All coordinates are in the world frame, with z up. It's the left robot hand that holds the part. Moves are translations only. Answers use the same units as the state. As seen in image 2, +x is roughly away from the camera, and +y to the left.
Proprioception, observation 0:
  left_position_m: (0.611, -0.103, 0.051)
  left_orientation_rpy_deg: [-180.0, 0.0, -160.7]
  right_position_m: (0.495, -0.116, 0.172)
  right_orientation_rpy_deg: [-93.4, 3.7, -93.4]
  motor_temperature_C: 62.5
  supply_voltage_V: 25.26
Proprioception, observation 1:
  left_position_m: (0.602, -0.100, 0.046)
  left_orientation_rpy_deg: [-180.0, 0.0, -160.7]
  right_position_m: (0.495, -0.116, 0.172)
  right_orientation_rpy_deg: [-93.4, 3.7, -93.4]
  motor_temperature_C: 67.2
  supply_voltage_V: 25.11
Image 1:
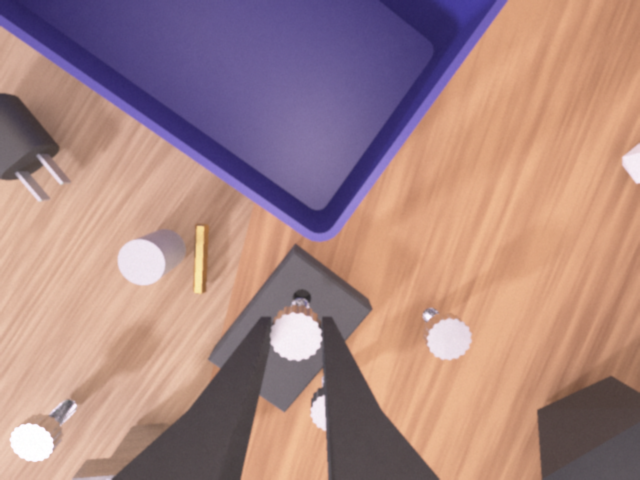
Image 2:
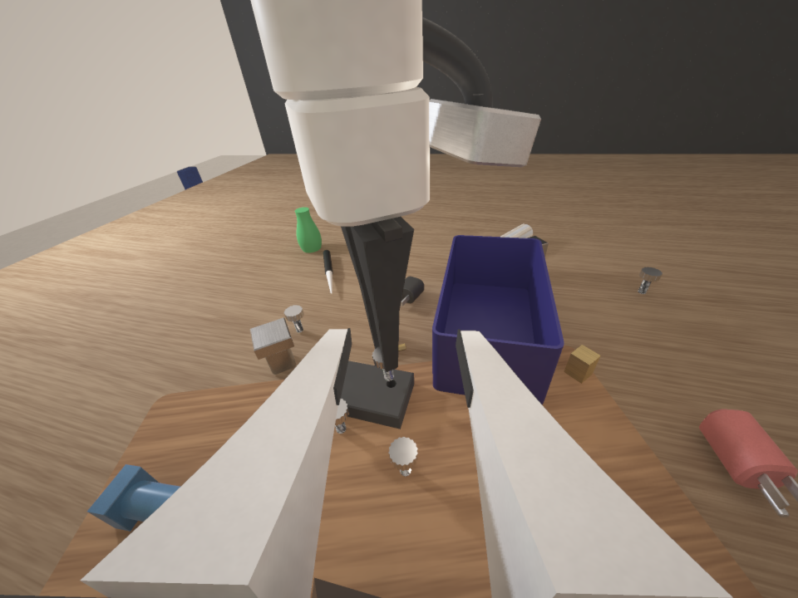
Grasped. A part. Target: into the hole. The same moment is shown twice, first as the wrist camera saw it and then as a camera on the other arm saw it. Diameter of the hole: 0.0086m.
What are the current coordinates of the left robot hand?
(0.602, -0.100, 0.046)
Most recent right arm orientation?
[-93.4, 3.7, -93.4]
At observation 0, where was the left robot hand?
(0.611, -0.103, 0.051)
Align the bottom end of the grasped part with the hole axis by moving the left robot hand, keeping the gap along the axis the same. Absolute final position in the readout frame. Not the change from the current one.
(0.602, -0.101, 0.046)
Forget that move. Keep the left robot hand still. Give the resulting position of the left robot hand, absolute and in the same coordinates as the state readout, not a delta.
(0.602, -0.100, 0.046)
